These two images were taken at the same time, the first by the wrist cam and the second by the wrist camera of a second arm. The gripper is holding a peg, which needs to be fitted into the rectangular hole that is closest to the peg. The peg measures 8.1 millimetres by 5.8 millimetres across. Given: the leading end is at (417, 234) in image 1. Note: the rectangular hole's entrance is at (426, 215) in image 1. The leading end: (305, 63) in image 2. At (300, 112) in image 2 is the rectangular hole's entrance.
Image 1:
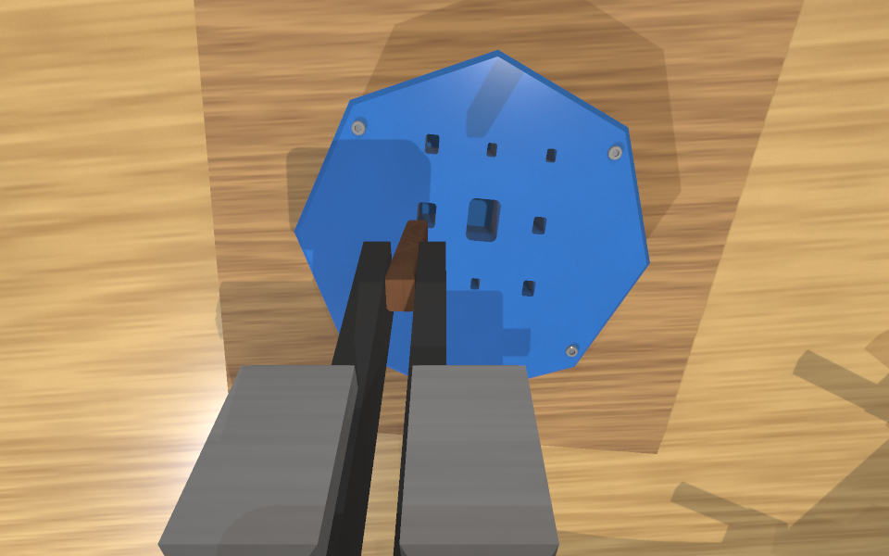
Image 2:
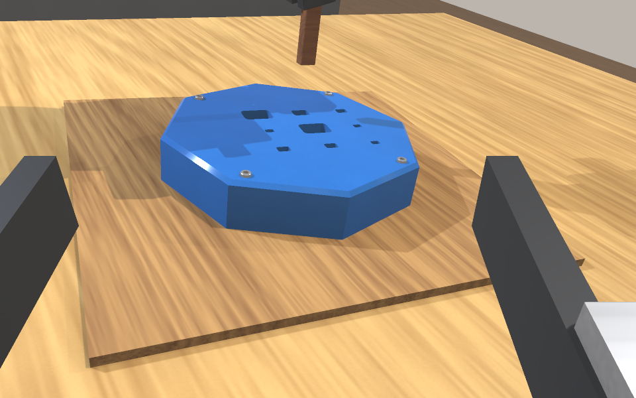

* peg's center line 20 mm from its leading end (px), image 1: (410, 256)
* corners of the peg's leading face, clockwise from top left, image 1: (406, 220), (427, 220), (427, 248), (407, 247)
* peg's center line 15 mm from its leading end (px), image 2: (309, 31)
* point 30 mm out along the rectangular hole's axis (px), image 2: (307, 53)
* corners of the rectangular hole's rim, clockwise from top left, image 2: (290, 110), (306, 109), (310, 114), (294, 115)
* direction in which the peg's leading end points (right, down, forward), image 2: [-0.12, 0.87, 0.49]
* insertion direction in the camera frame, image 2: [-0.12, 0.85, 0.51]
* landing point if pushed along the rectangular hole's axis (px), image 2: (300, 111)
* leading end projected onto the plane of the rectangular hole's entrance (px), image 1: (421, 213)

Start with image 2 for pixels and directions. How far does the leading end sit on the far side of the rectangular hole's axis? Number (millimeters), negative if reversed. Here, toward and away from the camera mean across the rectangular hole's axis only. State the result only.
2

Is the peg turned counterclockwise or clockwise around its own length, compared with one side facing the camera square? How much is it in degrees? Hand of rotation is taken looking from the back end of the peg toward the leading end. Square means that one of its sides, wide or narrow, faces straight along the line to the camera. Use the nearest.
Unclear from this view: somewhere between 16° counterclockwise and 45° counterclockwise. I'd look again from closer, or from another side.

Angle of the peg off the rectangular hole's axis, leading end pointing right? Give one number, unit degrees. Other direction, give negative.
0

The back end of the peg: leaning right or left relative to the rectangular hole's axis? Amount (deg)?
0°

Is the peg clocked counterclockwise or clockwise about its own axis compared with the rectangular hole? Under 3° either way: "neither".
counterclockwise

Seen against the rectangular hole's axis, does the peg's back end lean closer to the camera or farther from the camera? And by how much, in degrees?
1° farther

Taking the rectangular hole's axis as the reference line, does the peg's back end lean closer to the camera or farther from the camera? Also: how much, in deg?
1° farther
